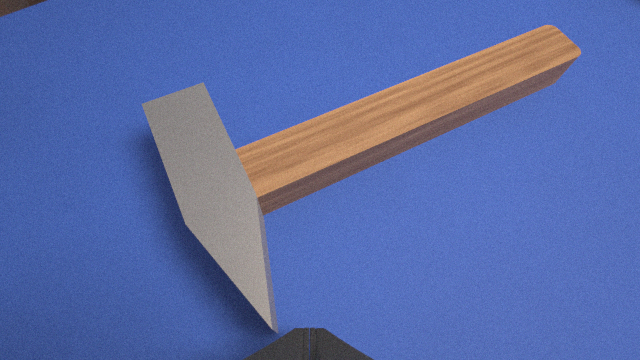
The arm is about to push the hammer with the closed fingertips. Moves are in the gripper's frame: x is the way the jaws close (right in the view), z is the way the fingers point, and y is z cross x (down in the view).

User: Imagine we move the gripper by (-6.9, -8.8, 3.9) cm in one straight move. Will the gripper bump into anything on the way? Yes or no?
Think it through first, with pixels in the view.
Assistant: Path of the gripper's tip: (309, 337) to (138, 71)
Height above the table: 1.3 cm to 3.1 cm
After 0.3 cm, a finger hits the hammer at (272, 329).
Answer: Yes

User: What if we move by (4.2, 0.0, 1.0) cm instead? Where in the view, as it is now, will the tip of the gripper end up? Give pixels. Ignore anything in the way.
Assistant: (426, 321)

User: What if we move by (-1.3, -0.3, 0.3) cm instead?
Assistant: (269, 323)

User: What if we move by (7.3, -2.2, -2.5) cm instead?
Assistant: (600, 315)
